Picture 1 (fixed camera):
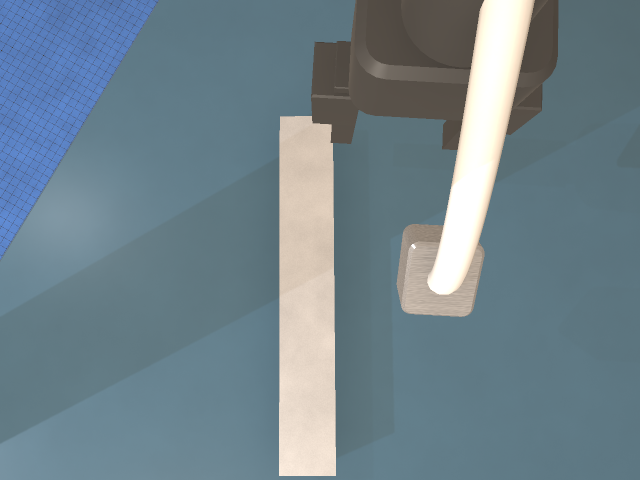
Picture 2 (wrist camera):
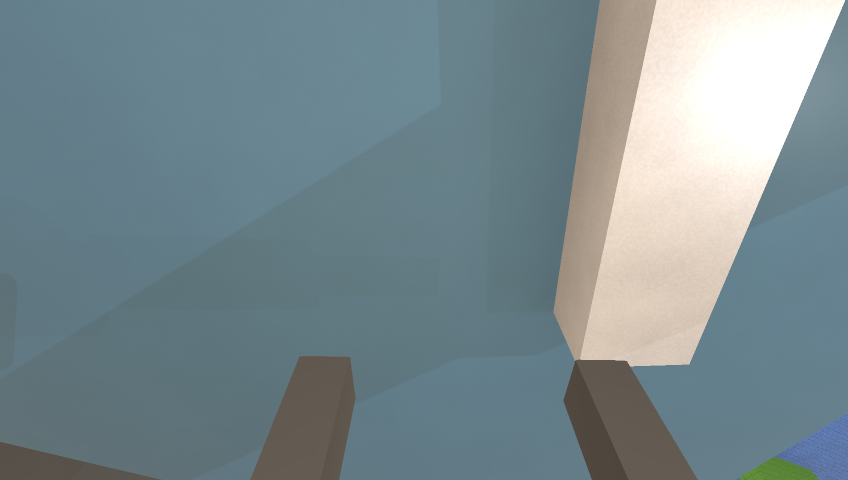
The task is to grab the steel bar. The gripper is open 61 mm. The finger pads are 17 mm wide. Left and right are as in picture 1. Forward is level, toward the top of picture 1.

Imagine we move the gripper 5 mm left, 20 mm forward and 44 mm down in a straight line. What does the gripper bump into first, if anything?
The steel bar
